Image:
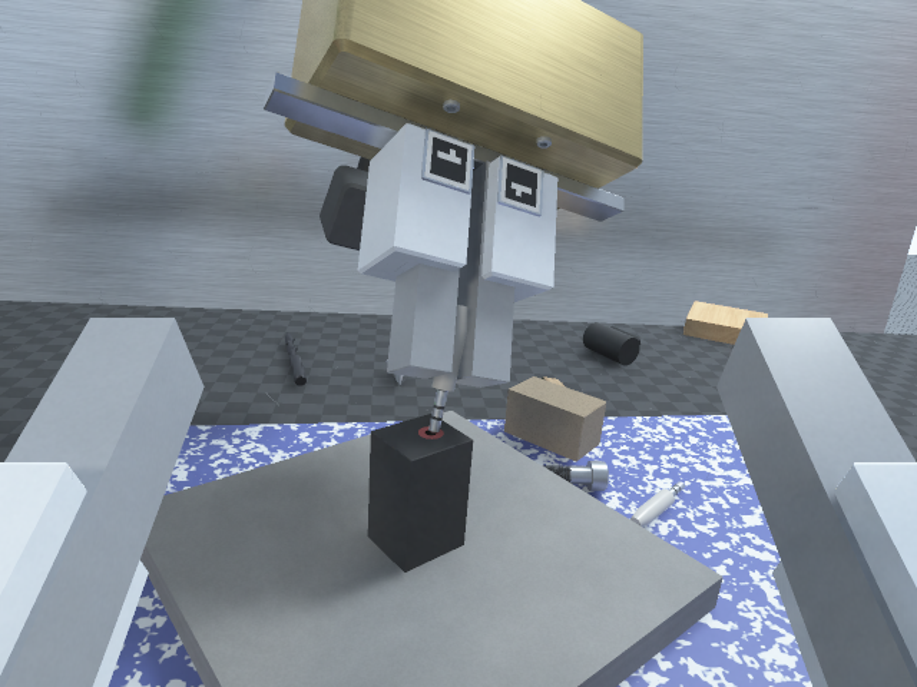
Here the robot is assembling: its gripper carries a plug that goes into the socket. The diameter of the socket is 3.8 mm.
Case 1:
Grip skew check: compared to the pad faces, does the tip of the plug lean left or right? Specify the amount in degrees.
0°

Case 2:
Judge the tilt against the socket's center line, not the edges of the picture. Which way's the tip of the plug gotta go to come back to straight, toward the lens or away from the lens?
Away

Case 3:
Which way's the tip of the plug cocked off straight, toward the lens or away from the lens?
Toward

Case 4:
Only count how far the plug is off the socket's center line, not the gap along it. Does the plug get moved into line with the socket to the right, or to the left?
left

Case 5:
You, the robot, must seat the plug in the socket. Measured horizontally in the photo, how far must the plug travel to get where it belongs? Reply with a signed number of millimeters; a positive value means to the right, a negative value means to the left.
-0.9 mm

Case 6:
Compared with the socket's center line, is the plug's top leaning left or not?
No

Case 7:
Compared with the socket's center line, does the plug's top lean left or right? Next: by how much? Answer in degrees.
Right, 8°
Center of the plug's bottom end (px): (433, 432)
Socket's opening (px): (430, 432)
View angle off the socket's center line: 62°
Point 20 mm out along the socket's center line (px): (434, 374)
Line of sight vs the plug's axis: 79°
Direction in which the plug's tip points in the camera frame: [-0.21, 0.98, 0.03]
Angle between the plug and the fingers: 17°

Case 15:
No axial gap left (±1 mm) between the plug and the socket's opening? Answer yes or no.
Yes
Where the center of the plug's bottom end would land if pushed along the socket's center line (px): (433, 433)
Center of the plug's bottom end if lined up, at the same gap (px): (430, 431)
